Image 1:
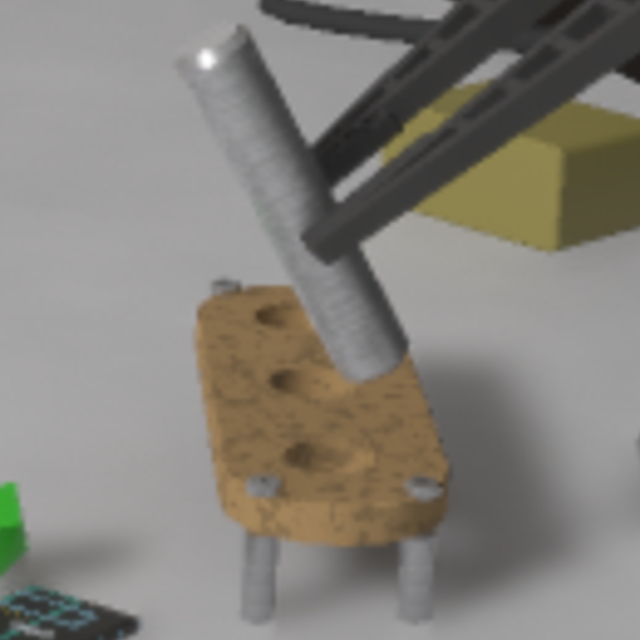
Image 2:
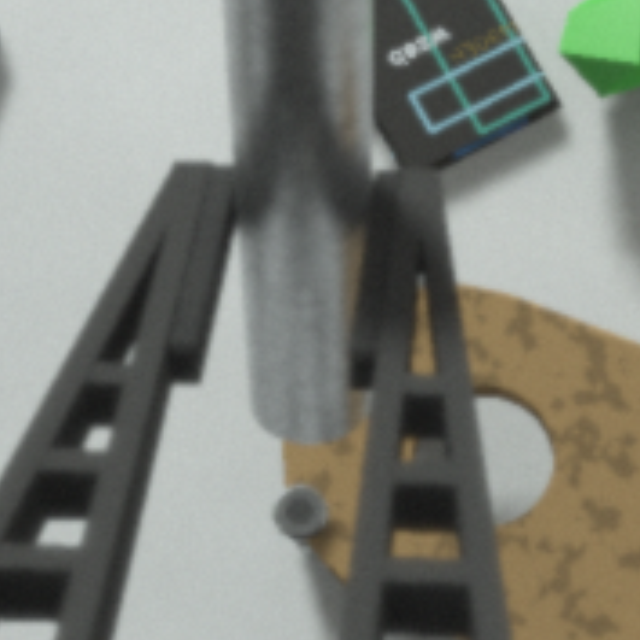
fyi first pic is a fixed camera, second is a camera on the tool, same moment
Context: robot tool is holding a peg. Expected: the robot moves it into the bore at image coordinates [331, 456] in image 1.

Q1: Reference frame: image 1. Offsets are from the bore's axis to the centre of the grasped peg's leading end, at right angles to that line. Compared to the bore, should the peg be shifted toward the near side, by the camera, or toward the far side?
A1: Toward the far side, 14.1 mm.
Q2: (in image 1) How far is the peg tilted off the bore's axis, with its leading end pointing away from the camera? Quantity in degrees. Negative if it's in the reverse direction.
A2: 12
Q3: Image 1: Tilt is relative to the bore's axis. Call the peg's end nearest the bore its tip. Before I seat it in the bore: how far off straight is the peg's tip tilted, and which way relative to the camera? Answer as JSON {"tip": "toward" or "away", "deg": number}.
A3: {"tip": "away", "deg": 12}
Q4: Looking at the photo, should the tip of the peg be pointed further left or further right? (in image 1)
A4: It should be pointed further left.
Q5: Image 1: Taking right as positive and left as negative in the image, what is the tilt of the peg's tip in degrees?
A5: 27°
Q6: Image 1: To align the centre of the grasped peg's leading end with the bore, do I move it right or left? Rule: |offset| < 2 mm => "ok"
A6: Left
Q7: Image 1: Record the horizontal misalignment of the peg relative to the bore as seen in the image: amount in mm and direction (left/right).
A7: 6.0 mm right
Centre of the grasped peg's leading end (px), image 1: (378, 364)
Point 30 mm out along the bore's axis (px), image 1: (343, 266)
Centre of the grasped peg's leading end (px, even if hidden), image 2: (311, 405)
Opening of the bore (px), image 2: (483, 455)
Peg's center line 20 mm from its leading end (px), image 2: (306, 252)
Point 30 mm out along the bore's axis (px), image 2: (475, 399)
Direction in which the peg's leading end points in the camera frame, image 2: [-0.06, 0.69, 0.72]
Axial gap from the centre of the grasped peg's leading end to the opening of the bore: 19.8 mm
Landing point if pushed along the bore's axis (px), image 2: (331, 442)
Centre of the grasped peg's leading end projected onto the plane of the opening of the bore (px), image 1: (369, 491)
